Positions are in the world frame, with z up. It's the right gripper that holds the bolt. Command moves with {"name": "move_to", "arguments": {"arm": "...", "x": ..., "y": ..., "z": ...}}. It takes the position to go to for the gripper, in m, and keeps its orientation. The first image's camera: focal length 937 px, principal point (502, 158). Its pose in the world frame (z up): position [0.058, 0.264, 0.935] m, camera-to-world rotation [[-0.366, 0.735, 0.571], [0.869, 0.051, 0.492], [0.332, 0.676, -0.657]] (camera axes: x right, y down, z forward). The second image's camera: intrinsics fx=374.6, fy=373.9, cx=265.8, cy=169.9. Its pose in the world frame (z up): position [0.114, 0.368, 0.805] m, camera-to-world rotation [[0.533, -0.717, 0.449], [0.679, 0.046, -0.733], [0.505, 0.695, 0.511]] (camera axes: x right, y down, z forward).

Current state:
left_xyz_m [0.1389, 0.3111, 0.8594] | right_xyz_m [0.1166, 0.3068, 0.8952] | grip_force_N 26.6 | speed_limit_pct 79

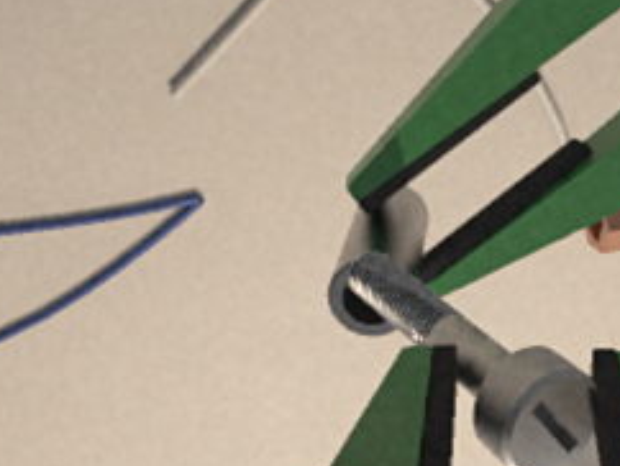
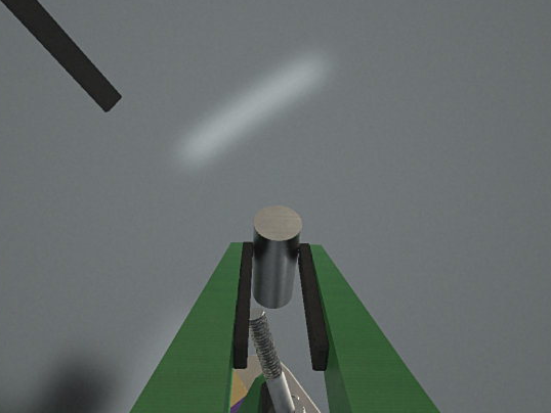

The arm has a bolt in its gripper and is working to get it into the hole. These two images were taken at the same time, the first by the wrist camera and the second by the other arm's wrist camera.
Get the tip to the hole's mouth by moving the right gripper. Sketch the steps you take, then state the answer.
Now at [0.1166, 0.3068, 0.8952]
Move by [0.0062, 0.0025, -0.0012]
x: 0.1166 + 0.0062 = 0.1228
y: 0.3068 + 0.0025 = 0.3093
z: 0.8952 - 0.0012 = 0.8940
So: {"name": "move_to", "arguments": {"arm": "right", "x": 0.1228, "y": 0.3093, "z": 0.8940}}
